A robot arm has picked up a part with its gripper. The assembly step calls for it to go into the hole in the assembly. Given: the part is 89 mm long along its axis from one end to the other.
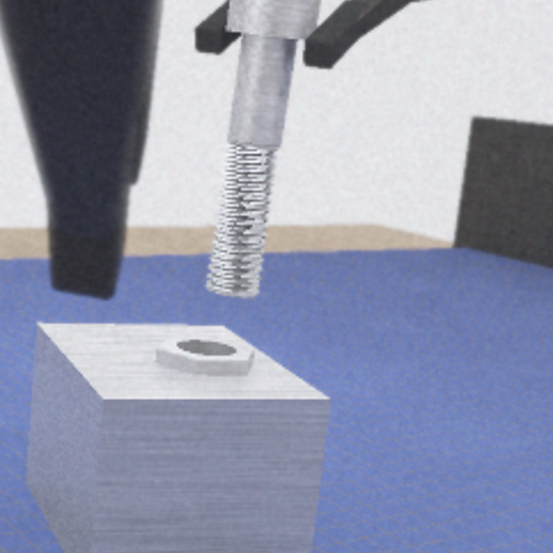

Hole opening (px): [206, 347]
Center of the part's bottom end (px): [231, 291]
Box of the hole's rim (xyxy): [176, 340, 237, 356]
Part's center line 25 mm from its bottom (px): [244, 207]
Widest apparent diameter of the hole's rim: 61 px
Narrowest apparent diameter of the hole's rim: 15 px
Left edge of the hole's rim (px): [176, 344]
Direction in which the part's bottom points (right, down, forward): [-0.11, 0.96, 0.24]
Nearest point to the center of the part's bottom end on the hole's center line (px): [211, 295]
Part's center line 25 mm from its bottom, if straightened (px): [240, 206]
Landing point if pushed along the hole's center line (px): [226, 341]
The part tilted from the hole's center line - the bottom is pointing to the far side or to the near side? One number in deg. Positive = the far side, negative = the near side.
2
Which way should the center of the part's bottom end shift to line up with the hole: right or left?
Left
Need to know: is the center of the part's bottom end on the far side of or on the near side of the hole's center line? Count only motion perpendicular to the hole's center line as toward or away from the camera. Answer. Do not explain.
Far side
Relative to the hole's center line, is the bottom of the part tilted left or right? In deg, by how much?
2° left
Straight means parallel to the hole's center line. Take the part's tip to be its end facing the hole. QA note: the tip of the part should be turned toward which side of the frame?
Right
